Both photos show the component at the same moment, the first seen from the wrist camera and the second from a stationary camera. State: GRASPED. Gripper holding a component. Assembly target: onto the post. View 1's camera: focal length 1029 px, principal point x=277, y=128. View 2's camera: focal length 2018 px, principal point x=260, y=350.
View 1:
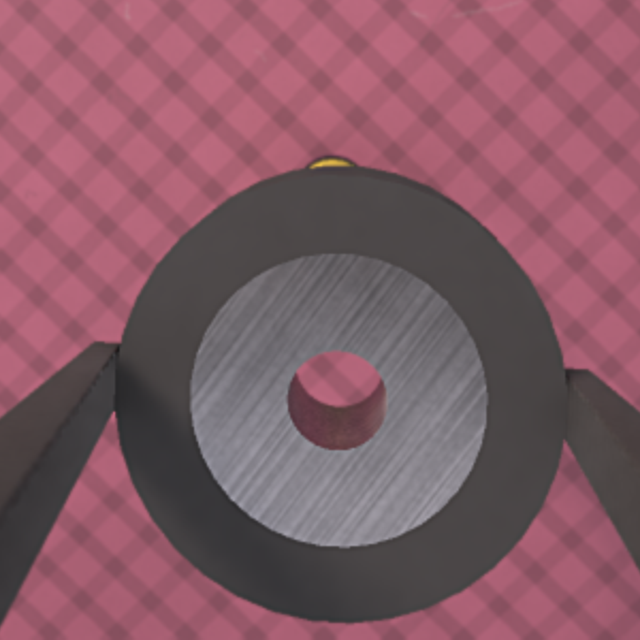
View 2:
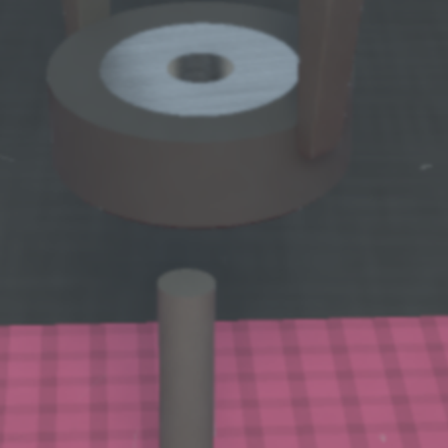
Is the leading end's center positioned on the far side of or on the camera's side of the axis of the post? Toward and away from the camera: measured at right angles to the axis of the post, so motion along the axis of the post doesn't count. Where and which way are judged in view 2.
Far side
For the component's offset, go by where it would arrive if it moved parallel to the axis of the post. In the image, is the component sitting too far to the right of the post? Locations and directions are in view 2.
Yes
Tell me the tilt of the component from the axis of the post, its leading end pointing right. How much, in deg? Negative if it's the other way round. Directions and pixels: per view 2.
1
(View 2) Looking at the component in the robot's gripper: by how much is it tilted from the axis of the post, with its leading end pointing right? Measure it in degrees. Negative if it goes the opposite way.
1
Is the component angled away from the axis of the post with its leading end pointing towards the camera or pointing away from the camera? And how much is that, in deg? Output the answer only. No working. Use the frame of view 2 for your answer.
Away, 4 degrees
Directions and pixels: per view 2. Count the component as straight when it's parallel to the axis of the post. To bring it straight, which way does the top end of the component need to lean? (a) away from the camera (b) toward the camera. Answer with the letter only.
a
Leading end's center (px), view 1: x=339, y=362
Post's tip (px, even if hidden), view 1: x=338, y=288
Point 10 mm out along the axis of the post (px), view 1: x=340, y=307
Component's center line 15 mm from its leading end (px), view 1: x=337, y=399
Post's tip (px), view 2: x=186, y=282
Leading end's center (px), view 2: x=201, y=153
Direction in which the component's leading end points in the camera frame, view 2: [0.00, 0.82, 0.57]
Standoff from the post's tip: 23.0 mm
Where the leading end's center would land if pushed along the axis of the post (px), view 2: x=201, y=276
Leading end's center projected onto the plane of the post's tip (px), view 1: x=336, y=311
